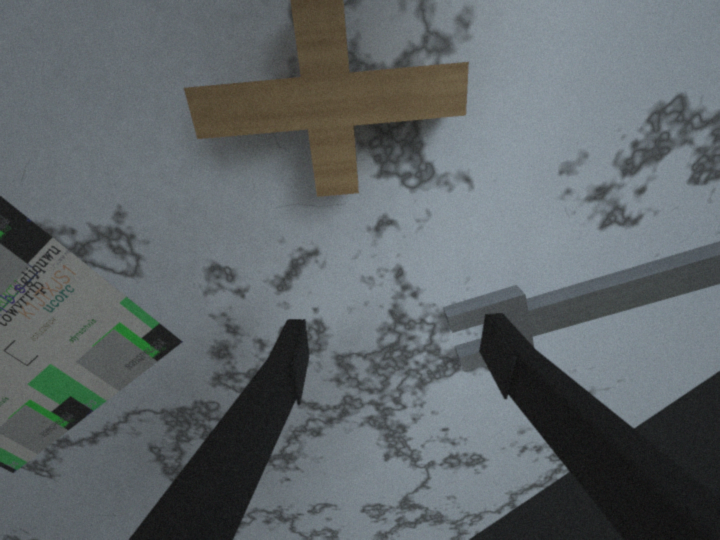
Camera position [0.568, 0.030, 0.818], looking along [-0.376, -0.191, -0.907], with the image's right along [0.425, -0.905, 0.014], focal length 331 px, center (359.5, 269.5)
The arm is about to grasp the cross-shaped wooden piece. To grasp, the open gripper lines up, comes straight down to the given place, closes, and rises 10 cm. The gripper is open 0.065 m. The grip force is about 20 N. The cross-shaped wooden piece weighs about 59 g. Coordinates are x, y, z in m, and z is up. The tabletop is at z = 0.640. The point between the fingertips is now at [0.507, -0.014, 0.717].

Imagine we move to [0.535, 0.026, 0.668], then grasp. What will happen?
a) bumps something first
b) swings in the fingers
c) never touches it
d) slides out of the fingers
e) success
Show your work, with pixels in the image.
Open fingertips: [260, 194] and [404, 190]
Their height above the table: 0.028 m
Way in: clear.
The fingers overlap it by 0.005 m from their tips.
Width at the pads: 0.018 m
Once gripped, the pads press on it head-on.
Weight: about 59 g
Center of mass: [330, 103], 0.033 m horizontally from the middle of where it's gripped
The pads can hold that.
Answer: e
